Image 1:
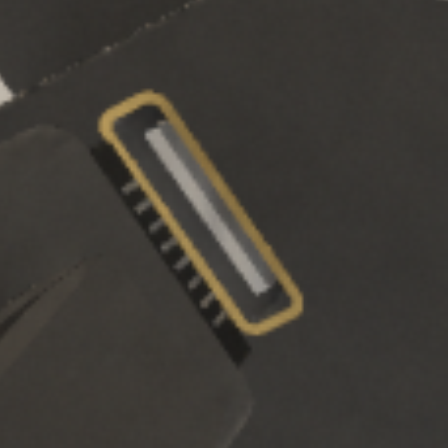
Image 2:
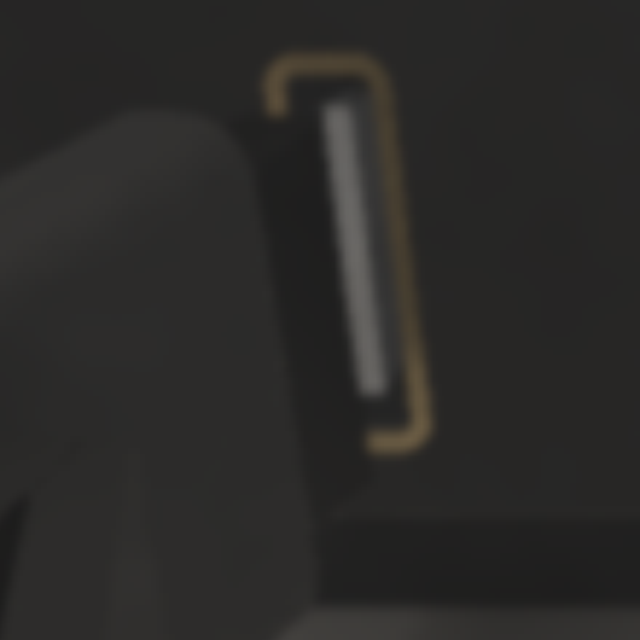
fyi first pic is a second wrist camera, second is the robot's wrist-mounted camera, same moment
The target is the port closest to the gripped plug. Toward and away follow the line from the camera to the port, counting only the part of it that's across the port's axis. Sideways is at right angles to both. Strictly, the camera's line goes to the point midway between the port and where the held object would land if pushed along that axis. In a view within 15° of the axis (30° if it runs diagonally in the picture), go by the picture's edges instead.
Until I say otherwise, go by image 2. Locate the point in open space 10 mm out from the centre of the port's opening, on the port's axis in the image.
(283, 325)
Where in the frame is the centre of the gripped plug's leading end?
(311, 303)
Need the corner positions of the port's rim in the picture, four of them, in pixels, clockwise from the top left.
(281, 72), (371, 72), (415, 434), (329, 434)
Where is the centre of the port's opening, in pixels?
(349, 258)
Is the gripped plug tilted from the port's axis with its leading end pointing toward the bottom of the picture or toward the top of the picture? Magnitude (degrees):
Up, 2.3°
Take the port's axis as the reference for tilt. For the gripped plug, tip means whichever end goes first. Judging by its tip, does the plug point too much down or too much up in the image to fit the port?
up
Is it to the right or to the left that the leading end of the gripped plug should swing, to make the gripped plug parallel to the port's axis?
Left
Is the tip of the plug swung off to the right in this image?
Yes.
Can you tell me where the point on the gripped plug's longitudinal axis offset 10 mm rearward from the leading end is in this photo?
(201, 385)
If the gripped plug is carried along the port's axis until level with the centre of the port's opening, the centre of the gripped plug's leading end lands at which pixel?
(363, 250)
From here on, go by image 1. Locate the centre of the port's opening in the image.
(203, 216)
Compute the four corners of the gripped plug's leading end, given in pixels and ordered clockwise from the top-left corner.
(57, 163), (108, 136), (255, 351), (206, 377)
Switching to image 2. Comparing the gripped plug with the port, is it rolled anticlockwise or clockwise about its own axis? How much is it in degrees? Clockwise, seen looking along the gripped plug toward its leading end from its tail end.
0.0°
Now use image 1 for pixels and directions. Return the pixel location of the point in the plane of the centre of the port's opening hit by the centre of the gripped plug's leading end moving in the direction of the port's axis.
(199, 224)
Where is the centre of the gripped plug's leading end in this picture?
(158, 259)
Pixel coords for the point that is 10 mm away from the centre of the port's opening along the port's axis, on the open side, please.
(152, 260)
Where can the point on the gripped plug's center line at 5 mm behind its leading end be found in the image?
(139, 276)
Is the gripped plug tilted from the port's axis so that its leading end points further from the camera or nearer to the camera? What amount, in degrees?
Further, 10.6°
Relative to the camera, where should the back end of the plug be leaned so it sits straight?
Away from the camera
